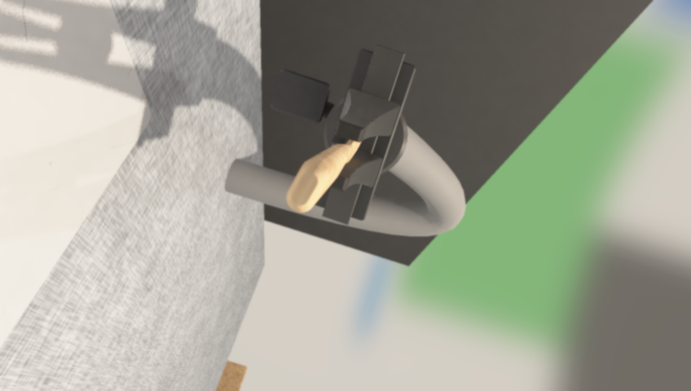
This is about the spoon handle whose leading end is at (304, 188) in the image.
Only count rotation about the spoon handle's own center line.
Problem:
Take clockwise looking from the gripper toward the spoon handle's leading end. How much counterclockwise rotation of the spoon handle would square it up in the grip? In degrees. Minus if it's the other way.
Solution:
-13

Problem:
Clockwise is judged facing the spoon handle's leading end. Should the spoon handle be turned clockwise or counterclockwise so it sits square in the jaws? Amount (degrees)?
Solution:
13° counterclockwise

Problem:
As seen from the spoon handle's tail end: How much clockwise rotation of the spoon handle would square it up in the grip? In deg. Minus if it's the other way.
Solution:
13

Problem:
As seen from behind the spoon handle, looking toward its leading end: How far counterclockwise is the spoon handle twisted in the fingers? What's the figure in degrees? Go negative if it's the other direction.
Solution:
13
